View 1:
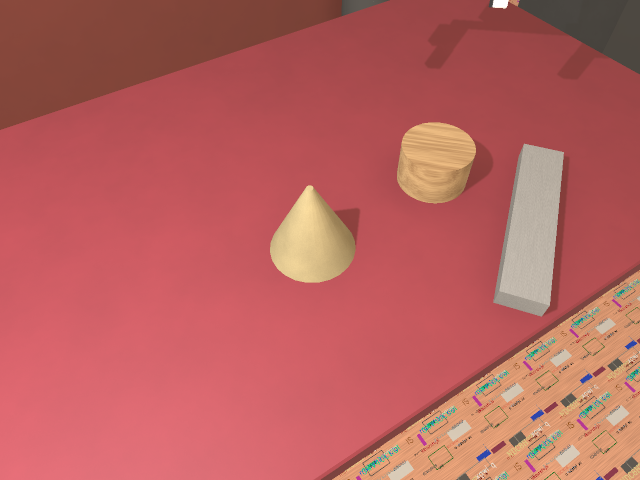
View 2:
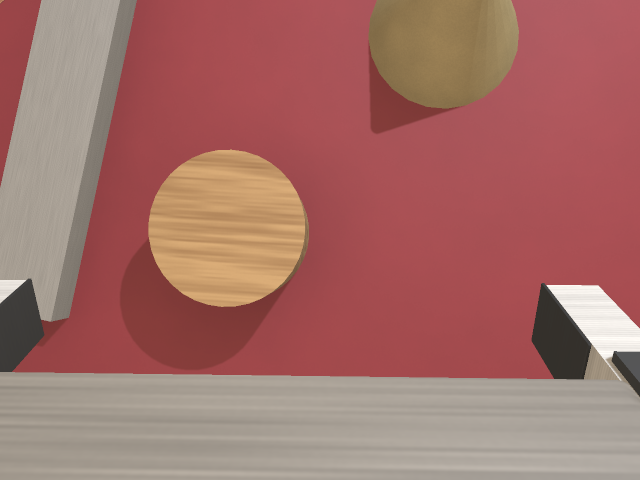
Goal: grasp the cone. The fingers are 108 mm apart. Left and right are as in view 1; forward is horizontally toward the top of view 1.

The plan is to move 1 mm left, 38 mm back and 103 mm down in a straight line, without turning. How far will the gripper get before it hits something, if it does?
All the way
